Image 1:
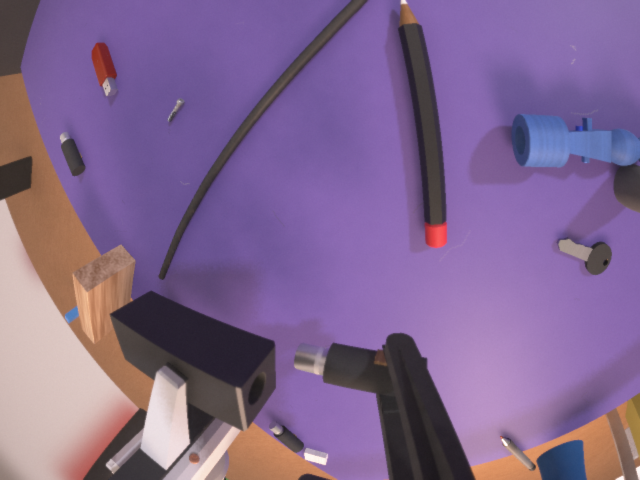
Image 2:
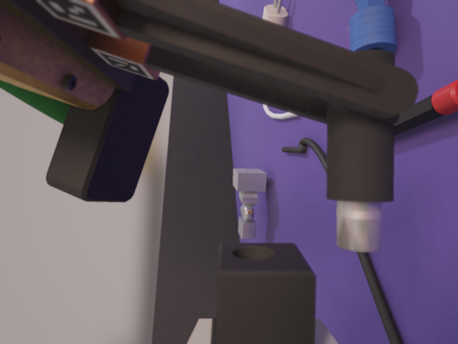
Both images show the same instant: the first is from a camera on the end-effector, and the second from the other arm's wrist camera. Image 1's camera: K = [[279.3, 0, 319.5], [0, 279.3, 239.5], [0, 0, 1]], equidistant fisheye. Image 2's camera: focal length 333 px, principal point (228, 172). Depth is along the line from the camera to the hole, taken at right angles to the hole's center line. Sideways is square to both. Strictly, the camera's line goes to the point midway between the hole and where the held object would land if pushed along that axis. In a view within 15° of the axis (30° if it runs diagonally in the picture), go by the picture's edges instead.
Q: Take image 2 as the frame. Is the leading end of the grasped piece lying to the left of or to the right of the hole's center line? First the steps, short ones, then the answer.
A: Tip at (358, 247), hole at (253, 252)
Gap along the axis ≈ 3.3 mm
Pushed straight in, it lands at (358, 259)
Its miss has a component of 105.2 px to the right
Scale that way ≈ 3.96 px/mm
Offset = 105.2 / 3.96 = 26.6 mm
So: Right

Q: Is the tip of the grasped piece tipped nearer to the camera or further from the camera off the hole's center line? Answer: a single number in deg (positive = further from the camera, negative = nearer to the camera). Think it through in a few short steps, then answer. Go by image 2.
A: If it were straight, the grasped piece would be seen about 73° from end-on
It's seen about 78° from end-on
Its tail end leans 78 - 73 = 5° further from the camera, so its tip points nearer to the camera
So: -5
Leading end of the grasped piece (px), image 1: (299, 355)
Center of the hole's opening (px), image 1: (257, 388)
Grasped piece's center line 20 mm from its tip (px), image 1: (350, 367)
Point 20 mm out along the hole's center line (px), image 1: (319, 411)
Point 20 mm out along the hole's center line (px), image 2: (253, 178)
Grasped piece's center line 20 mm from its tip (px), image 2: (359, 167)
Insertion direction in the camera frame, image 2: [0.00, 1.00, 0.09]
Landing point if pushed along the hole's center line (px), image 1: (291, 353)
